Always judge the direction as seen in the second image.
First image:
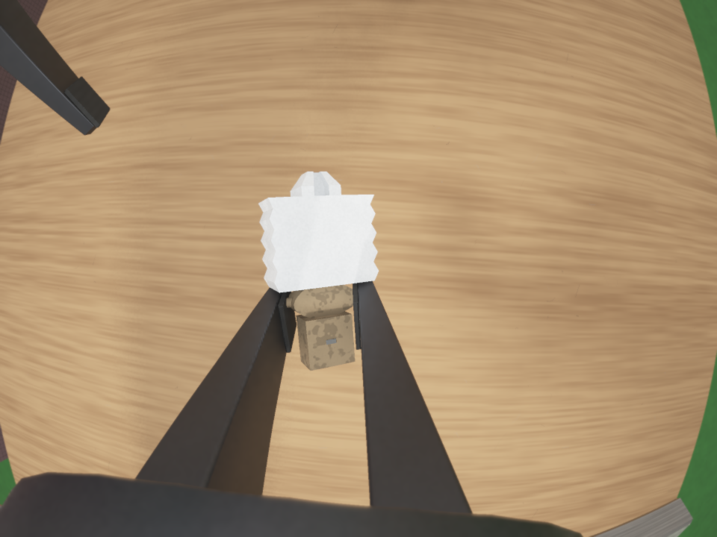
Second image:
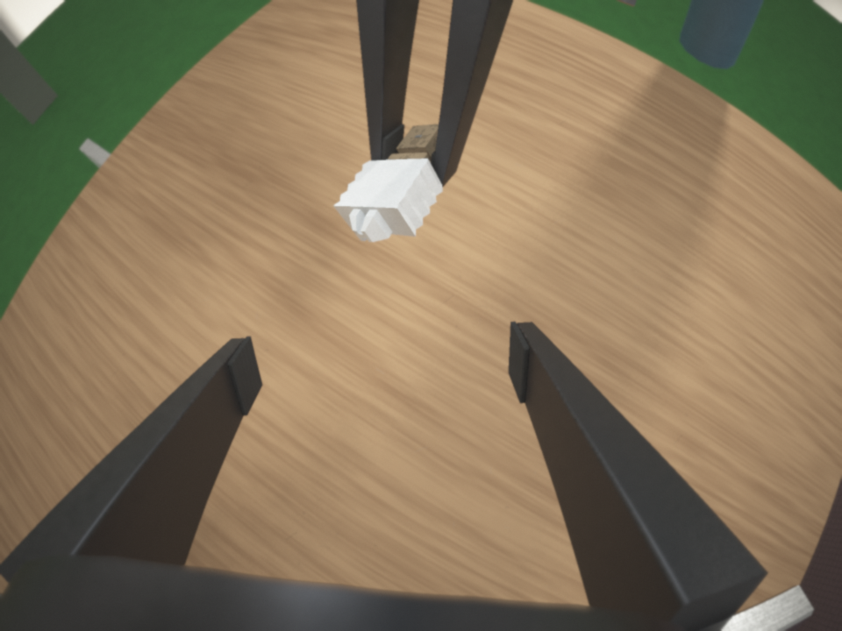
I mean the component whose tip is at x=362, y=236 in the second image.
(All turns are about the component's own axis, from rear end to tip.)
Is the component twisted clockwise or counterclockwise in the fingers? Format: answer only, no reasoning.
counterclockwise
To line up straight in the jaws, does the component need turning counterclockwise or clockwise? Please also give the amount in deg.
clockwise, 25.0°
